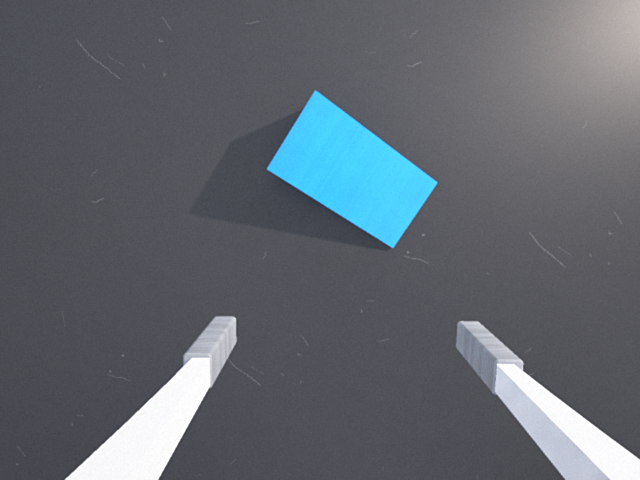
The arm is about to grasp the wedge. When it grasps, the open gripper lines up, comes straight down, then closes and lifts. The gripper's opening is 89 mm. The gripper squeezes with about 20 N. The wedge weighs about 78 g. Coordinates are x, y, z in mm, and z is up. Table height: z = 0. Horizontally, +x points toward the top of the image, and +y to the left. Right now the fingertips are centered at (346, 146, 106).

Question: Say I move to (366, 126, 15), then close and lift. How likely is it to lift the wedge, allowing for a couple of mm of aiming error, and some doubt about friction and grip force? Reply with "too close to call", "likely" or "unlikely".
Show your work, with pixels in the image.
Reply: Open fingertips: (297, 246) and (441, 249)
Their height above the table: 15 mm
Way in: clear.
Between the pads: nothing. They close 9 mm short of it.
Answer: unlikely
